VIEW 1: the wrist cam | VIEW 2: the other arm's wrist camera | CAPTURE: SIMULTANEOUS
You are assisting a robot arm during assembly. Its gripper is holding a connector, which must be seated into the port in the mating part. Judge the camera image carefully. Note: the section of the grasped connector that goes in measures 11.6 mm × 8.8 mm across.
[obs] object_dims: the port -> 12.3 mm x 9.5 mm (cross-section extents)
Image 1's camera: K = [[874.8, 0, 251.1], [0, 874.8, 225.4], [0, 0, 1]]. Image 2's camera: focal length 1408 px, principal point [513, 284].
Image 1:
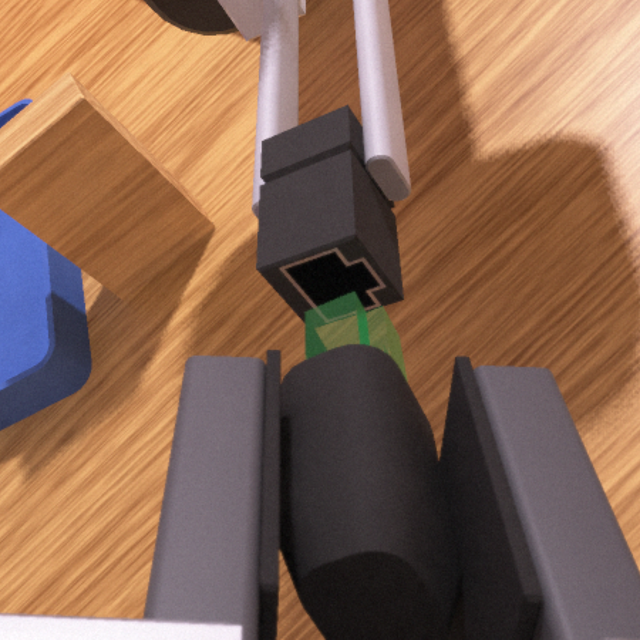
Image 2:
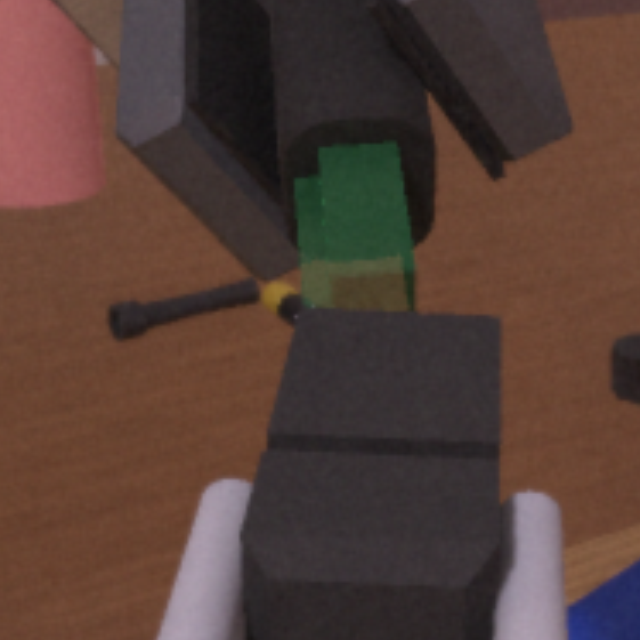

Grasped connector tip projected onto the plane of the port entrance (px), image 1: [347, 278]

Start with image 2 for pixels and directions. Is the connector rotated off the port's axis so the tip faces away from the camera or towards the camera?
Away

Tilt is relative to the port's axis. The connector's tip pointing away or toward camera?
away
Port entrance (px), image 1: [331, 286]
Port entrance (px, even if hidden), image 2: [399, 396]
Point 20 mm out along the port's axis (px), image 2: [415, 269]
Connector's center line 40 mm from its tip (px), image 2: [339, 17]
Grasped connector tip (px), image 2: [374, 322]

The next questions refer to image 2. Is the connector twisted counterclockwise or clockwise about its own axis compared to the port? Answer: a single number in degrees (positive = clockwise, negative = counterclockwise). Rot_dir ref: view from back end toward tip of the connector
2
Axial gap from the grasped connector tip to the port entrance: 9.4 mm

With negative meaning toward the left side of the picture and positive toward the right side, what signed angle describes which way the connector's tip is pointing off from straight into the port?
+12°

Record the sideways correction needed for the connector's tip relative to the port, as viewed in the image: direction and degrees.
Left, 12°
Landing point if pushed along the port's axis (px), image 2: [363, 387]
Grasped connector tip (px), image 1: [350, 336]
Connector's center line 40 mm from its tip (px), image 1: [373, 605]
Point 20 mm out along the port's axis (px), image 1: [335, 420]

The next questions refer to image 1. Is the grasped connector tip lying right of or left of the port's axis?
Right

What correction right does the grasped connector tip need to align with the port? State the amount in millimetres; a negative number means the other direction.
-2.1

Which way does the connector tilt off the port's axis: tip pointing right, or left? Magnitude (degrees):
Left, 1 degree
